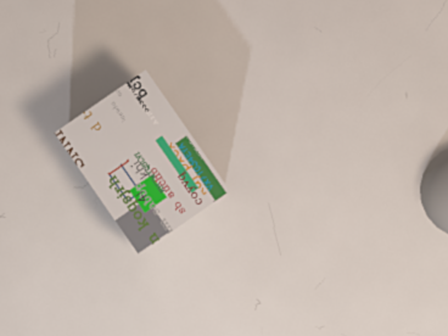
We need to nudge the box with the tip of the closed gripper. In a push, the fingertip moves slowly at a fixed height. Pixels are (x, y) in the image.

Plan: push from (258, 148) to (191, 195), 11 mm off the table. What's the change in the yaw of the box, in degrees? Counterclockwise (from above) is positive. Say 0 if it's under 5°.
-25
